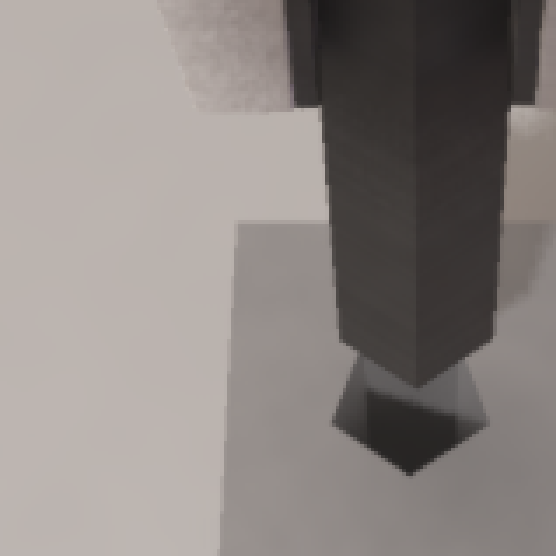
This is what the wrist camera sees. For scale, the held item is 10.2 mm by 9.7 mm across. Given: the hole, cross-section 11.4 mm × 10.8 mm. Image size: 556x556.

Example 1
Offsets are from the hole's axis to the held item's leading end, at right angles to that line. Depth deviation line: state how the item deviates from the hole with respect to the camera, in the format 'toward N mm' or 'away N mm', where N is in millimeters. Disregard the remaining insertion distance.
away 1 mm
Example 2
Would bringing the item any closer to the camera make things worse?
No
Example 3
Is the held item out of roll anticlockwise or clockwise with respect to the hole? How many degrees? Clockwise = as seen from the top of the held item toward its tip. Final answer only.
anticlockwise, 1 degree
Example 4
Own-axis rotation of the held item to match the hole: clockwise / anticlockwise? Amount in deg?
clockwise, 1 degree
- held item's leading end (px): [416, 319]
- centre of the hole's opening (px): [410, 400]
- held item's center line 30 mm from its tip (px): [414, 52]
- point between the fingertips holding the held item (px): [414, 27]
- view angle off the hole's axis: 26 degrees
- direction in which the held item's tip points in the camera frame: [0.00, 0.31, 0.95]
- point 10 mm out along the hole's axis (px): [409, 335]
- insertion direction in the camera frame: [0.00, 0.31, 0.95]
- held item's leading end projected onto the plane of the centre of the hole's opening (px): [416, 390]
